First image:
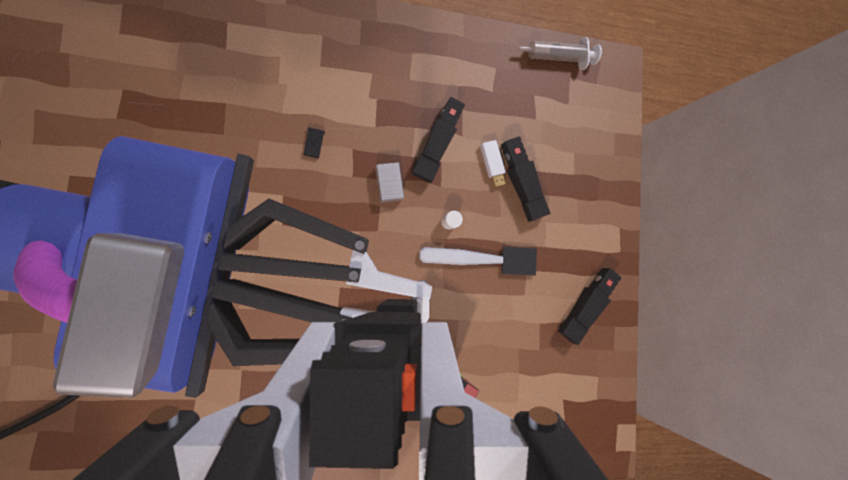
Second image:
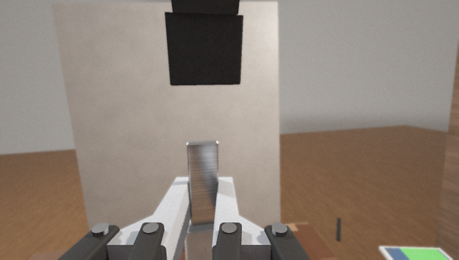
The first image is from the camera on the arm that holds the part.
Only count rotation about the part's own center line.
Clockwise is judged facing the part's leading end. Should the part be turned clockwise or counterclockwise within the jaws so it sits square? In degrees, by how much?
0 degrees
